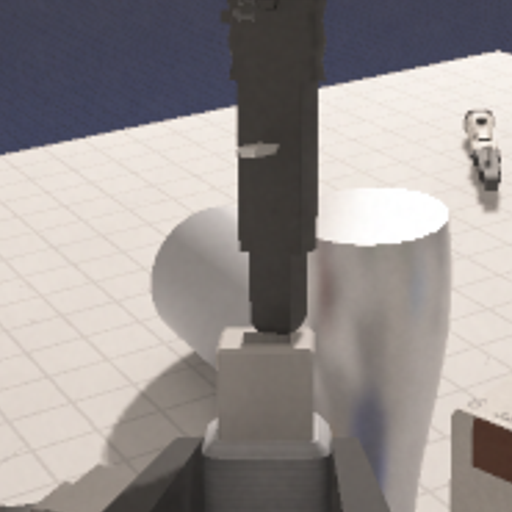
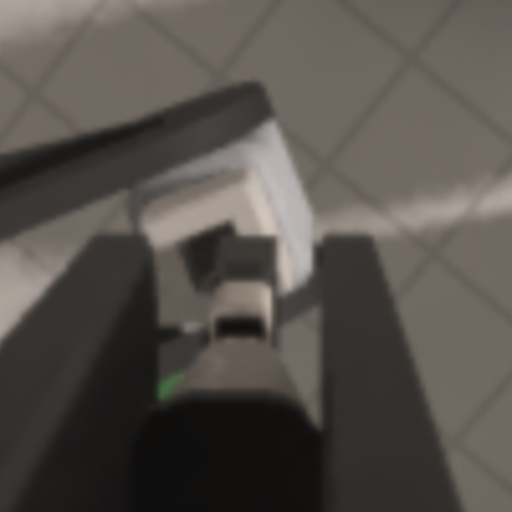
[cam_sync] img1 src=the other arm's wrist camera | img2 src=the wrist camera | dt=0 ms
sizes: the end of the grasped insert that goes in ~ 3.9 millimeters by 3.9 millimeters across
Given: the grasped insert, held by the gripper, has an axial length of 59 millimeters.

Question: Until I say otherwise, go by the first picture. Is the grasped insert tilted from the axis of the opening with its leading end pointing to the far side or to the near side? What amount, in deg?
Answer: 0°
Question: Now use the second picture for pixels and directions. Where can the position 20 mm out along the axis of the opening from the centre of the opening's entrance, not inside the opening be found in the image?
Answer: (202, 318)
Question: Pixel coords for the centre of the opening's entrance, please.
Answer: (214, 258)
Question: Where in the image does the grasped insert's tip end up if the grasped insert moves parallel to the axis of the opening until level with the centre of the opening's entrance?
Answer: (251, 260)
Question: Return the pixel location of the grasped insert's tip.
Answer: (251, 260)
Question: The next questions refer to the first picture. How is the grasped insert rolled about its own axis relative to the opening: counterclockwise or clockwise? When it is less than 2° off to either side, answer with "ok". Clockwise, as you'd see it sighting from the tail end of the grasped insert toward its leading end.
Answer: clockwise
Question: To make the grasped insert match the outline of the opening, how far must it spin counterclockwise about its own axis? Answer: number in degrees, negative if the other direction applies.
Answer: 22
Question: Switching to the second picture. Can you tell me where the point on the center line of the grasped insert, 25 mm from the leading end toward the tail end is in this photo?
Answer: (244, 338)
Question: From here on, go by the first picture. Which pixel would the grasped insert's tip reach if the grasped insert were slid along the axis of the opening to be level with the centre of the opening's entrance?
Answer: (278, 332)
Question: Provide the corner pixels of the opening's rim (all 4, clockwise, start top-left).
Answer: (243, 332), (290, 332), (290, 343), (241, 343)
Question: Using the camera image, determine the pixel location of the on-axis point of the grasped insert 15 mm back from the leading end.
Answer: (277, 159)
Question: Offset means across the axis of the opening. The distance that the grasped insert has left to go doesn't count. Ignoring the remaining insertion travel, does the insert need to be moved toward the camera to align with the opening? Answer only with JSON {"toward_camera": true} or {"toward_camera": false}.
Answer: {"toward_camera": true}
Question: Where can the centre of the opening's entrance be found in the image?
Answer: (266, 338)
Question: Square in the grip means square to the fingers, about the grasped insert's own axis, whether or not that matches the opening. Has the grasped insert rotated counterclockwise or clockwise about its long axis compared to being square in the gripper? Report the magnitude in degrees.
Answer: 0°
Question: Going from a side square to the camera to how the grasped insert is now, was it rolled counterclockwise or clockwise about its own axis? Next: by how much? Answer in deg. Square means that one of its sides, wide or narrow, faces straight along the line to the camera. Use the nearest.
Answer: Unclear from this view: probably between 47° clockwise and 16° clockwise. A closer look or another angle would help.
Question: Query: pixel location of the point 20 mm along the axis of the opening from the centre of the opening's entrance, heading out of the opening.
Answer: (263, 103)
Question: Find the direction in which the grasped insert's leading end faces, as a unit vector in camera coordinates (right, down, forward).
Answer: [0.00, 0.94, 0.35]
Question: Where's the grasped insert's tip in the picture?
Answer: (278, 330)
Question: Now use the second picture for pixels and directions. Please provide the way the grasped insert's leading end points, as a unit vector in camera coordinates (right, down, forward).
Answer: [-0.01, -0.20, 0.98]
